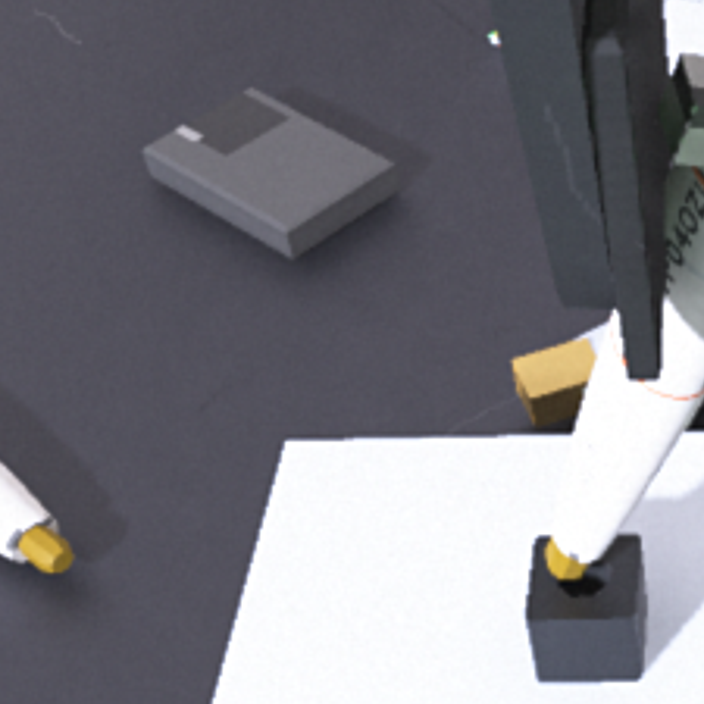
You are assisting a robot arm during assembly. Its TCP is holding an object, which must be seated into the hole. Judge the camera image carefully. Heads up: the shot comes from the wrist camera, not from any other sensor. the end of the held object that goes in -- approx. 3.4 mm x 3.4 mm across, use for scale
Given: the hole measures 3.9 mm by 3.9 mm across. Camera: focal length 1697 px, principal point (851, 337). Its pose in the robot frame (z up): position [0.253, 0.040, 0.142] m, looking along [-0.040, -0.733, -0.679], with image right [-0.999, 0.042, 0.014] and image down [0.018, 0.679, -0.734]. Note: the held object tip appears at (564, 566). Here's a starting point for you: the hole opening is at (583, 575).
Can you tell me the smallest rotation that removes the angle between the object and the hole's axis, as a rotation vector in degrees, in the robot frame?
[4, 20, 0]
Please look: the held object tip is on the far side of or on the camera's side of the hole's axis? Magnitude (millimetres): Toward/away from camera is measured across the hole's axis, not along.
0 mm
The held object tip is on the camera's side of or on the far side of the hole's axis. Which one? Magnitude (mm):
0 mm
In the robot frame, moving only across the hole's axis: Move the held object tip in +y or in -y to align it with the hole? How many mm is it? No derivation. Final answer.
0 mm
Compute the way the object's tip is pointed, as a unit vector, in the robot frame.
[0.35, -0.07, -0.93]
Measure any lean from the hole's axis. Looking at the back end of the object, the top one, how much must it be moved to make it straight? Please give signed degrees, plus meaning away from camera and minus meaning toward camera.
+8°
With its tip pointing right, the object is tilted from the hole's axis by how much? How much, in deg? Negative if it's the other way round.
-19
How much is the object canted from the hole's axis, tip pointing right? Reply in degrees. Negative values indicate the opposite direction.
-19
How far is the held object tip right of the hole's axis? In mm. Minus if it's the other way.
-1
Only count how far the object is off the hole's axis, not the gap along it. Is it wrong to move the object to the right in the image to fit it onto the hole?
No
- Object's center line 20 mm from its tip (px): (634, 410)
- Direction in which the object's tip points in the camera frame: [-0.36, 0.64, 0.67]
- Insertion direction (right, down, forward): [-0.01, 0.73, 0.68]
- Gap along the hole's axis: 1 mm
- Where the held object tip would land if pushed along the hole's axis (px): (565, 574)
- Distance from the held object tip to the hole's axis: 1 mm
